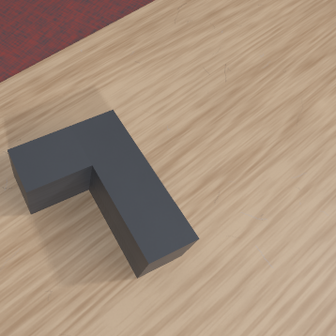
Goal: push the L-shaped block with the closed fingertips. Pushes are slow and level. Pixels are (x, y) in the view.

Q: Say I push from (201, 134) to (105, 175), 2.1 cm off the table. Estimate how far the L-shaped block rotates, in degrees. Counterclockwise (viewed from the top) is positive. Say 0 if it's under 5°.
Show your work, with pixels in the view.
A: In the view, it goes mostly left.
The center of mass is at (101, 183). Projected to the push's height, it's at (102, 176).
The push's line passes through the center of mass.
Pushing left, through the center of mass, slides it with almost no turn.
Answer: 0
